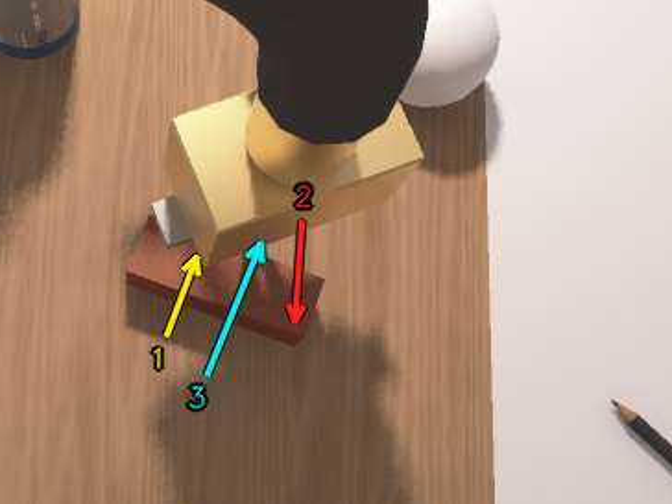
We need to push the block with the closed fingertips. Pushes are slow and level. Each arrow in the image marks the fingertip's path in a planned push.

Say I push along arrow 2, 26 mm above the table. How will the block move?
It slides, and turns clockwise by about 25° (seen from above).
